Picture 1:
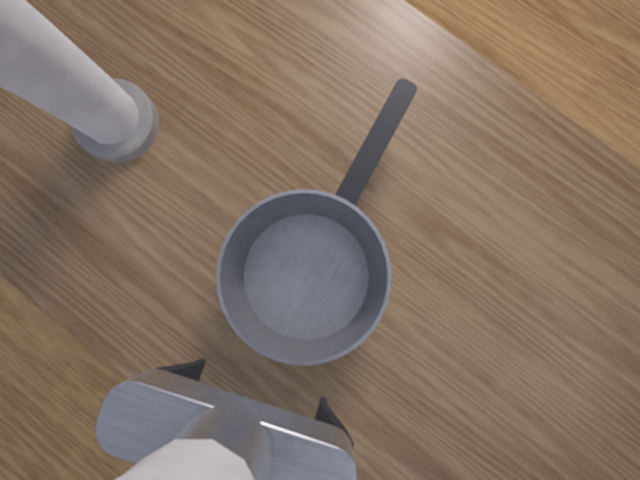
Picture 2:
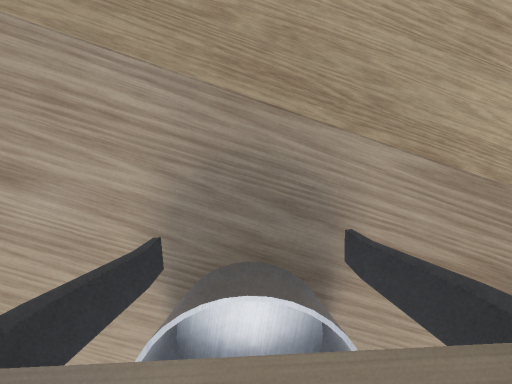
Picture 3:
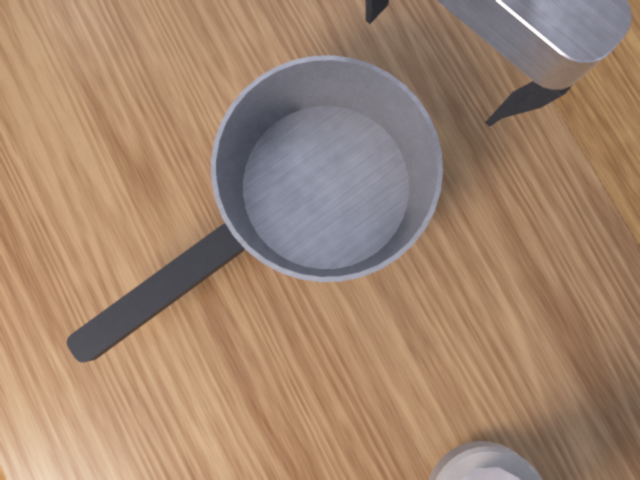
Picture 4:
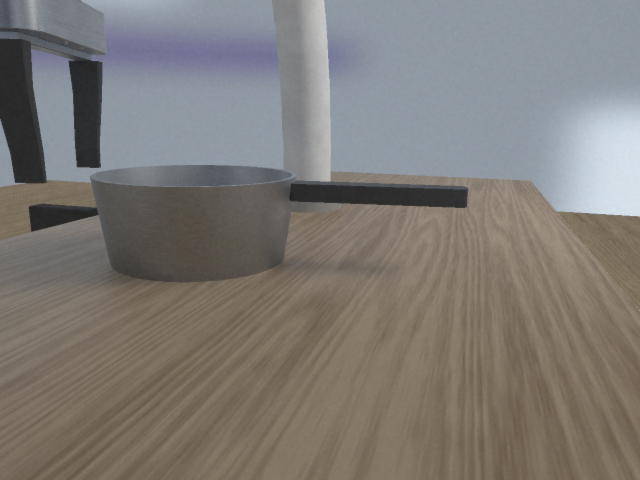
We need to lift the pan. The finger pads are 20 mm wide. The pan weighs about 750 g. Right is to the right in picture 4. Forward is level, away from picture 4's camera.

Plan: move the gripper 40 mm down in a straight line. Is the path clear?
Yes.
